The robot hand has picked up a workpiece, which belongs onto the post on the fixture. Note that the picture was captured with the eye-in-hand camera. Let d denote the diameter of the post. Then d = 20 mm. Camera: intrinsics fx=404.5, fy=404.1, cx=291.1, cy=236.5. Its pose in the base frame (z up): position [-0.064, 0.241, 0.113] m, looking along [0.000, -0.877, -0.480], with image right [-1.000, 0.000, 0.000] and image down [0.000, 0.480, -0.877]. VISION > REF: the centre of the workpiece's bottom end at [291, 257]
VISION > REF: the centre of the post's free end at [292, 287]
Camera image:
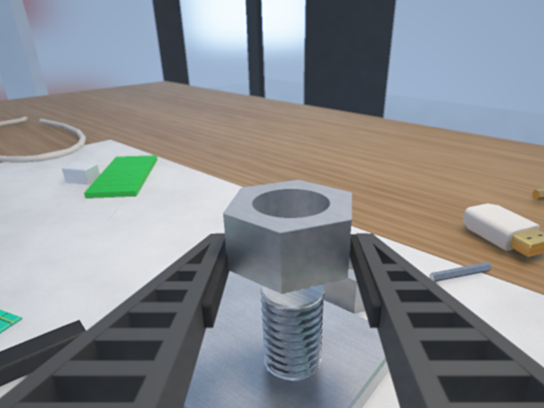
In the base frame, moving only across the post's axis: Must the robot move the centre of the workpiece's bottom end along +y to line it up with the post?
no
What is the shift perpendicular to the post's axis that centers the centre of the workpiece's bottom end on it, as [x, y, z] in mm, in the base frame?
[-0.4, -2.7, 0.0]
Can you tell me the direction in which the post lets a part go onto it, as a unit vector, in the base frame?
[0.00, 0.00, -1.00]
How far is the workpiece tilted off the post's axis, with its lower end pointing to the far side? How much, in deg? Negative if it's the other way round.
-2
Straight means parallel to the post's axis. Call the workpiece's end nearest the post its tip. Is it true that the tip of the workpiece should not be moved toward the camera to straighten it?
Yes
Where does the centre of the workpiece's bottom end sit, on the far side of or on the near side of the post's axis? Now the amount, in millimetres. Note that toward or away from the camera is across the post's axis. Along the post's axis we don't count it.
near side, 2.7 mm
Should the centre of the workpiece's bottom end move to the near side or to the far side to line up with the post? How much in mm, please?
far side, 2.7 mm
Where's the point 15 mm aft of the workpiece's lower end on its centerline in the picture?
[291, 209]
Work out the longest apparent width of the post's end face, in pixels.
59 px
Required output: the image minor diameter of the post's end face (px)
35 px
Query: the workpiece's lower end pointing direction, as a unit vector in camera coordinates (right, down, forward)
[0.00, 0.89, 0.45]
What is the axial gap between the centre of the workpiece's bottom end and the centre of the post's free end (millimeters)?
12.2 mm
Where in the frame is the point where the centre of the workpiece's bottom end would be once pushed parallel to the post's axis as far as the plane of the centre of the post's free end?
[291, 292]
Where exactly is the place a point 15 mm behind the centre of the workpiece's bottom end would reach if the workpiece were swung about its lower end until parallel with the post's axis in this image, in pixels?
[291, 209]
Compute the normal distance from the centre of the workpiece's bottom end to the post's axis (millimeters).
2.7 mm
